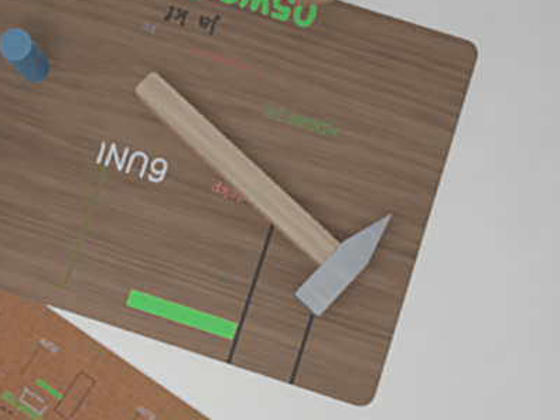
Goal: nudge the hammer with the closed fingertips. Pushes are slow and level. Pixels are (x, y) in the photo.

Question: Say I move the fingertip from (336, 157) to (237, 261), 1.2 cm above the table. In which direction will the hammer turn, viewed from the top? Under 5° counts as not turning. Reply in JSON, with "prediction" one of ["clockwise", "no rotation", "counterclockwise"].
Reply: {"prediction": "counterclockwise"}
